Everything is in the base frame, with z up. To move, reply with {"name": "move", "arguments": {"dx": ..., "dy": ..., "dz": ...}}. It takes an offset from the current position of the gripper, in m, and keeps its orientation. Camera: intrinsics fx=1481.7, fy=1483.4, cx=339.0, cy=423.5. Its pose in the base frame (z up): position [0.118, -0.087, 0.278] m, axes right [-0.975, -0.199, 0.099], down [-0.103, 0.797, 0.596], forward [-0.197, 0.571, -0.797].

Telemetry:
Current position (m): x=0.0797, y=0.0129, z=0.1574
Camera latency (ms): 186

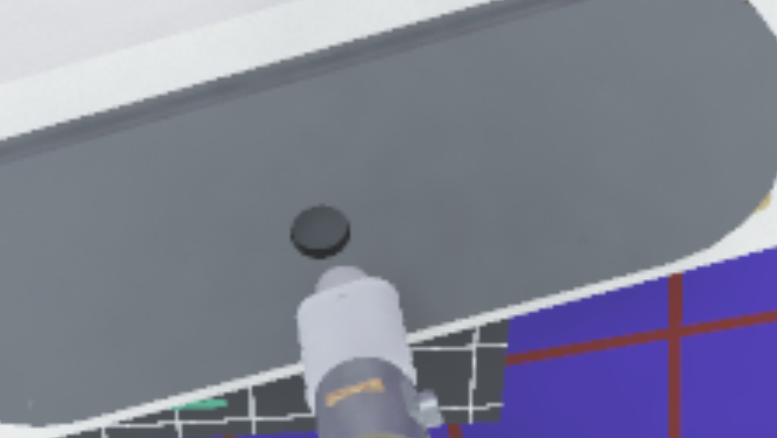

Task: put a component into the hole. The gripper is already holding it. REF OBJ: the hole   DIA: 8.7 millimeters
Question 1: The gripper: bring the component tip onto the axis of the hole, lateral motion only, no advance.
{"name": "move", "arguments": {"dx": 0.0019, "dy": -0.0001, "dz": 0.0000}}
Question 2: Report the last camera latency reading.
186 ms
